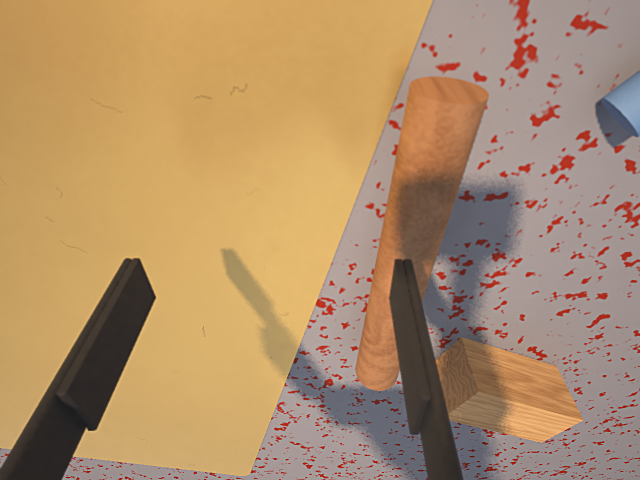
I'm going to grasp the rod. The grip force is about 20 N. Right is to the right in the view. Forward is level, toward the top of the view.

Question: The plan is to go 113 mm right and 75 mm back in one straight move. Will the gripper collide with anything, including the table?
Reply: No.
